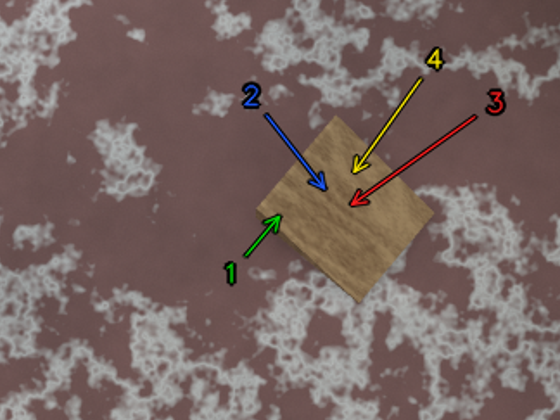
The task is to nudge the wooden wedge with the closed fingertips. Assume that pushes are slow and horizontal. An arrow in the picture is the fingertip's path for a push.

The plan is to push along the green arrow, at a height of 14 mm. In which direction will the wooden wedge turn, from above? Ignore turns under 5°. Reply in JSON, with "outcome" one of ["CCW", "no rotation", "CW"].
{"outcome": "CW"}
